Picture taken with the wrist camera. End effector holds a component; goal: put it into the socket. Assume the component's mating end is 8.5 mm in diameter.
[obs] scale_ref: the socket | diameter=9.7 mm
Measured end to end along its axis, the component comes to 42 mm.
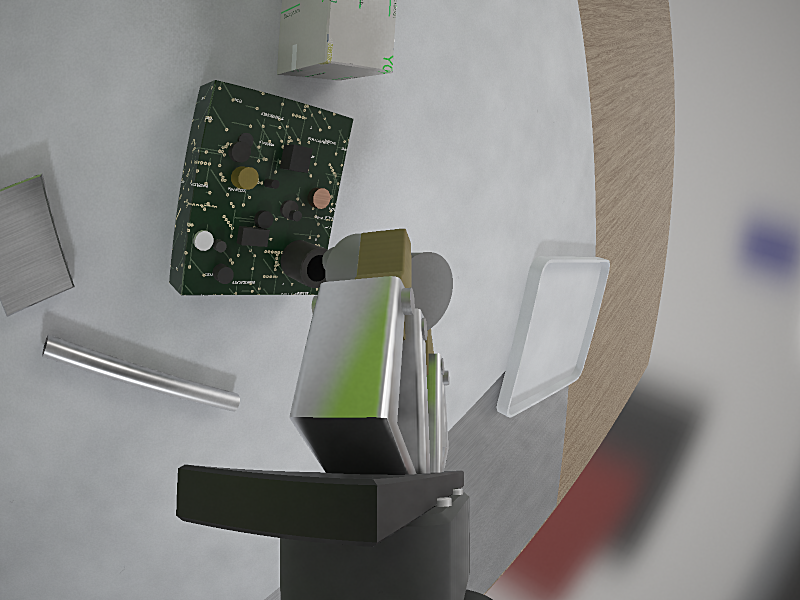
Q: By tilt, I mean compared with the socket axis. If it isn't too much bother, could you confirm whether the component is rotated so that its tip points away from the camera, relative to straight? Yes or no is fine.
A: Yes
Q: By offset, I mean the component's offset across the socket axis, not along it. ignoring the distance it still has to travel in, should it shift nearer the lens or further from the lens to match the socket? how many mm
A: further from the lens, 8.2 mm
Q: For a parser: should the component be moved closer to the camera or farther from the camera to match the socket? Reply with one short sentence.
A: It should be moved farther from the camera.
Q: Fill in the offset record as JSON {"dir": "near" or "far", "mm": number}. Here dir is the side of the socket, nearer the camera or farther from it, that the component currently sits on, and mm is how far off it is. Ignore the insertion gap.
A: {"dir": "near", "mm": 8.2}
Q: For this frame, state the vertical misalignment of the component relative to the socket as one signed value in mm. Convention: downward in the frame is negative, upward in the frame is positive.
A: +4.4 mm
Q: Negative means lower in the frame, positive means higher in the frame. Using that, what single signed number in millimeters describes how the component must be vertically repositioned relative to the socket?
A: -4.4 mm
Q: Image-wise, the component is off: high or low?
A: High
